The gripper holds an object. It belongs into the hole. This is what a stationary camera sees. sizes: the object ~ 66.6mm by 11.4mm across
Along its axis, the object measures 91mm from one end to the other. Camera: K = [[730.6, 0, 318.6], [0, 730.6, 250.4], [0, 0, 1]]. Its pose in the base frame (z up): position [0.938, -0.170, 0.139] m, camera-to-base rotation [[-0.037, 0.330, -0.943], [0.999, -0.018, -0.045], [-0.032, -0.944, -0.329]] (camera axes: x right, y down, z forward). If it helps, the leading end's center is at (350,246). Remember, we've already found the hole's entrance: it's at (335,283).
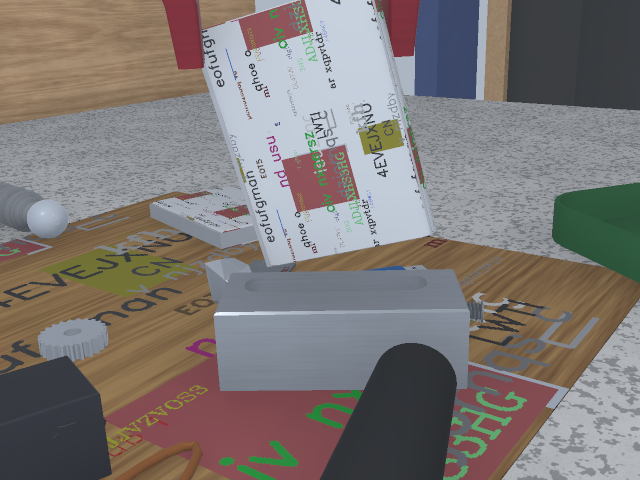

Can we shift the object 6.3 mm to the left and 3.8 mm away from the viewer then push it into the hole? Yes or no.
No. Swing the object's back end 14° to the right, pivoting on its leading end. Roll it 11° anticlockwise, as seen from its back end. Then make that move, and push it straight in.
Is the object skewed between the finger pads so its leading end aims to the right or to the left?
Right
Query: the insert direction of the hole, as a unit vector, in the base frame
[0.00, 0.00, -1.00]
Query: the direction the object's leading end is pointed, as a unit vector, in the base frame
[0.01, 0.25, -0.97]
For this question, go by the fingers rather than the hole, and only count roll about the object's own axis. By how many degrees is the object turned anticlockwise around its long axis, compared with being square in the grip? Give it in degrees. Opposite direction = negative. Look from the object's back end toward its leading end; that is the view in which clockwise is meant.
-20
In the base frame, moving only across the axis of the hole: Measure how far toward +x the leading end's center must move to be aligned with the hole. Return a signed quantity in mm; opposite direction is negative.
-3.7
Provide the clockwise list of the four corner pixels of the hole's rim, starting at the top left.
(247,277), (424,274), (428,289), (242,292)
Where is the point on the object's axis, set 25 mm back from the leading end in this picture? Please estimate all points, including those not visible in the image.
(332,185)
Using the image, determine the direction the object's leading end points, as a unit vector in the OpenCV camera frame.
[0.28, 0.91, 0.30]
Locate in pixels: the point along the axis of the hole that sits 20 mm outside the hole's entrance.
(334,234)
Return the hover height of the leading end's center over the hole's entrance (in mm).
16.2
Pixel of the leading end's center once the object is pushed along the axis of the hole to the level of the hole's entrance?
(351,286)
